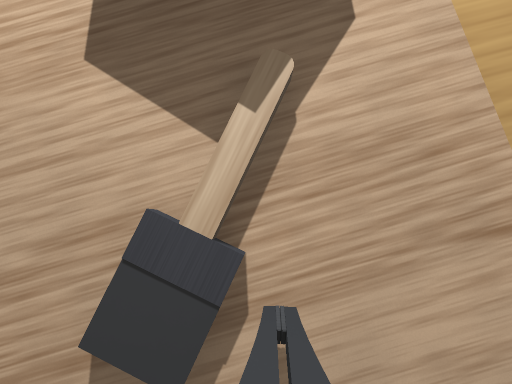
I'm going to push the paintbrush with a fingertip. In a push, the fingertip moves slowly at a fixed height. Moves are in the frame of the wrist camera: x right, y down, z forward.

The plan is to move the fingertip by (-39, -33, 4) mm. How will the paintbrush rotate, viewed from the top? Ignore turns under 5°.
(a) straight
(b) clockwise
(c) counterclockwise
a

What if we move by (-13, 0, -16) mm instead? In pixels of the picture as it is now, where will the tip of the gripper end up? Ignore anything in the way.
(251, 329)

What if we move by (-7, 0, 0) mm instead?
(264, 311)
